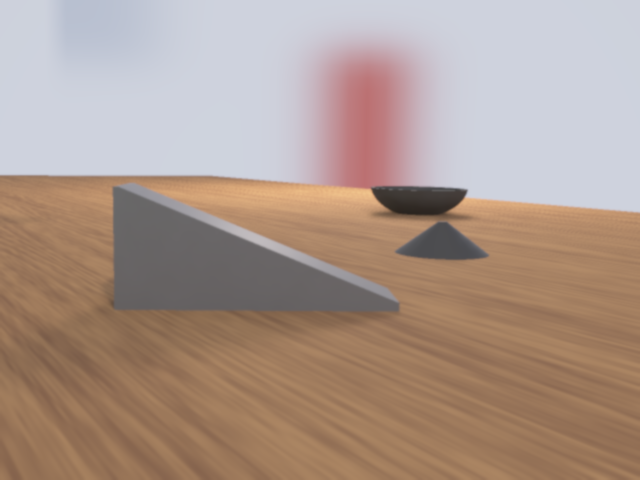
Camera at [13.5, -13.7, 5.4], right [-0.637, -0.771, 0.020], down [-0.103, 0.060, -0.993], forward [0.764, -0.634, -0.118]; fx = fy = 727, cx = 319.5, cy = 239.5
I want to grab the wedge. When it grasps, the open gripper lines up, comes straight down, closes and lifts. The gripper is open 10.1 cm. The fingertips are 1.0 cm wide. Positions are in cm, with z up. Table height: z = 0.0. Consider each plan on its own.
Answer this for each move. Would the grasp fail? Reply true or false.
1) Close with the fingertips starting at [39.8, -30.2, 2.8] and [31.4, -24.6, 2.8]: false
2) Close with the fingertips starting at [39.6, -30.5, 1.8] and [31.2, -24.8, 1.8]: false
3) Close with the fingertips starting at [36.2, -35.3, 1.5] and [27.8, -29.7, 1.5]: true
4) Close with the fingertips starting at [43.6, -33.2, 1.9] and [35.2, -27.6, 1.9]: true
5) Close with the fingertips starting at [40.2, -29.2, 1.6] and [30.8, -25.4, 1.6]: false
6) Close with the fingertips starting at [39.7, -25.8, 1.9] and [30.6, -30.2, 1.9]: true
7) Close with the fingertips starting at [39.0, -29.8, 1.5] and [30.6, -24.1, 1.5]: false
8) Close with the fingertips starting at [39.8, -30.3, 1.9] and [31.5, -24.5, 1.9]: false
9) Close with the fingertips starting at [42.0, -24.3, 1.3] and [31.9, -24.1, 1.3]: true
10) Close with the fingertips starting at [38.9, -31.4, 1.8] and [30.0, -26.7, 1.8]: false
